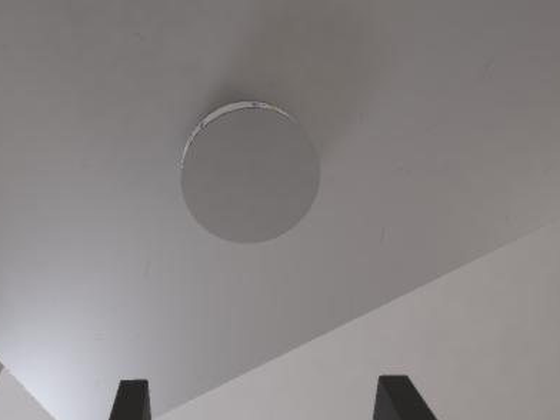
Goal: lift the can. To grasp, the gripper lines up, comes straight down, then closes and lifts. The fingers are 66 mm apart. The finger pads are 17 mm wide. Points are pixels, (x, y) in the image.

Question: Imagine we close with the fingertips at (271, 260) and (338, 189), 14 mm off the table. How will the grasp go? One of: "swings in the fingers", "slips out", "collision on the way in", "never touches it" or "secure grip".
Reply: never touches it
